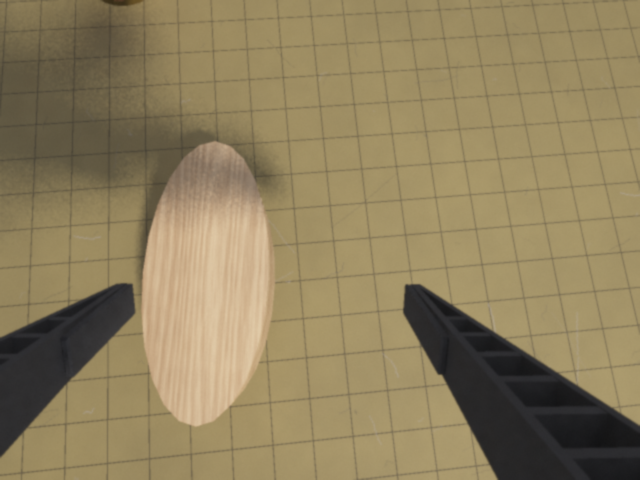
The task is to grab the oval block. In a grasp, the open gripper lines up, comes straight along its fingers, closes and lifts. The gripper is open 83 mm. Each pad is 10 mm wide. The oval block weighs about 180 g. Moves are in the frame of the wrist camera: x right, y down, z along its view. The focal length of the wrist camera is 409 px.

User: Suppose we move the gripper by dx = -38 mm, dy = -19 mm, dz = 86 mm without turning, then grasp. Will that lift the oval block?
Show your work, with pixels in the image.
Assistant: Open fingertips: (136, 238) and (297, 239)
Their height above the table: 36 mm
Way in: clear.
The fingers overlap it by 12 mm from their tips.
Width at the pads: 59 mm
Once gripped, the pads press on it head-on.
Weight: about 180 g
Center of mass: (215, 278)
The pads can hold that.
Answer: Yes
